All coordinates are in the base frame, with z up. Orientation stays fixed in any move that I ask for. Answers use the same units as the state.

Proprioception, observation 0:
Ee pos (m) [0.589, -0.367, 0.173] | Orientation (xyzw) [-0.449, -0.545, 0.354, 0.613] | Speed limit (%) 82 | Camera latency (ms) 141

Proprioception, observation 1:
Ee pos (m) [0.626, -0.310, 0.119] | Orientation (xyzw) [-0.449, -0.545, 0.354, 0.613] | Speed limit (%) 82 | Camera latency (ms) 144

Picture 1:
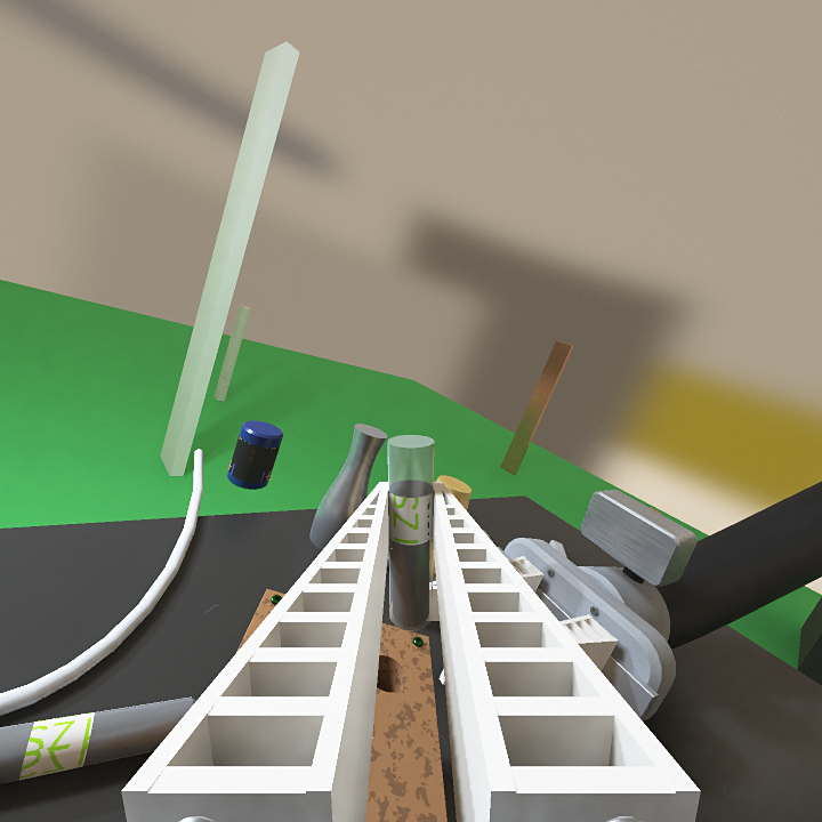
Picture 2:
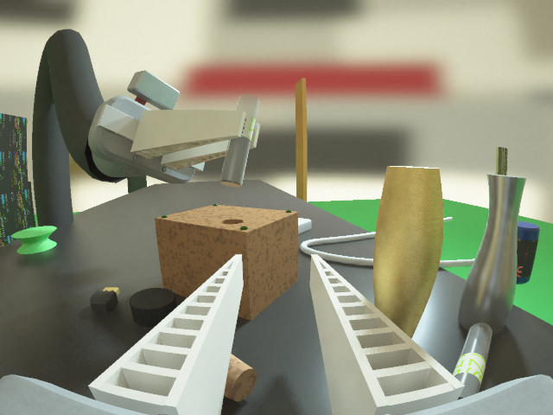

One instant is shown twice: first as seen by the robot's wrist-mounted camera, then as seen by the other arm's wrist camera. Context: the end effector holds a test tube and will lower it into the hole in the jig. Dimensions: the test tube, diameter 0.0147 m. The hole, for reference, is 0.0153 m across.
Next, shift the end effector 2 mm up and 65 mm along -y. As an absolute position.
[0.626, -0.375, 0.121]
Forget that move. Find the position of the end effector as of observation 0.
[0.589, -0.367, 0.173]
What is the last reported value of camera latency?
144 ms
